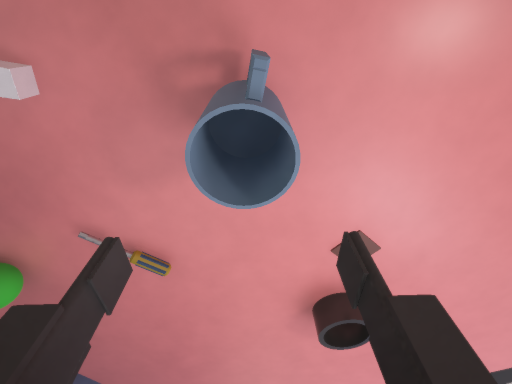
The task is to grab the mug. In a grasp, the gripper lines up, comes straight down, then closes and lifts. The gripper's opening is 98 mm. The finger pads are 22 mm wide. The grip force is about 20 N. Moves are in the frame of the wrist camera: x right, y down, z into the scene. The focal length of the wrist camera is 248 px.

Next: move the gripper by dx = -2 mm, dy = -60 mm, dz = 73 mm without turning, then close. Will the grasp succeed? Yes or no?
Yes

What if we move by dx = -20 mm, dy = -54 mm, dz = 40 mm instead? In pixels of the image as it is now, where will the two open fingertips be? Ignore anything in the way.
[128, 150] and [286, 147]

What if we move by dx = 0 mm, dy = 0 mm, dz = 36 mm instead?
[157, 239] and [319, 235]

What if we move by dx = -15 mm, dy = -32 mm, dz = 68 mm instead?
[154, 186] and [288, 184]

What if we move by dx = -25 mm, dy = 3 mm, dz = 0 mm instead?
[71, 259] and [284, 254]
